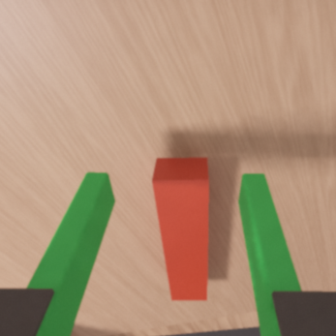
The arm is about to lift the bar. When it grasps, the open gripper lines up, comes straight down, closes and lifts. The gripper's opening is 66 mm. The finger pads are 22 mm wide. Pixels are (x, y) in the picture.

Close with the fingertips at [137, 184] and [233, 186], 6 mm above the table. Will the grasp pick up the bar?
Yes.
